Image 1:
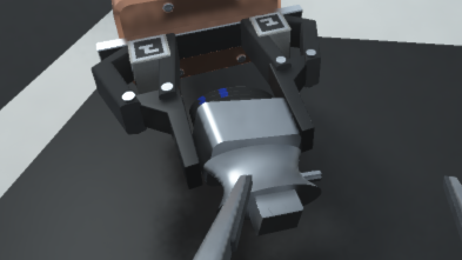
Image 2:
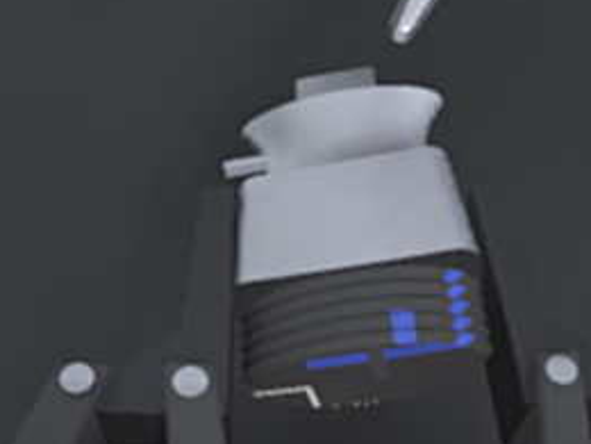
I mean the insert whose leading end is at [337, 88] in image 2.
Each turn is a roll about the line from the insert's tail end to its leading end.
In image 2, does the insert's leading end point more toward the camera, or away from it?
away

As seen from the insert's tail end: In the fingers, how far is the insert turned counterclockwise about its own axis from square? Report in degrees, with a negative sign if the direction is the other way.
15.0

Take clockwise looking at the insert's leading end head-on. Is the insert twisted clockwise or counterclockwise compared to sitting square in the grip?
clockwise
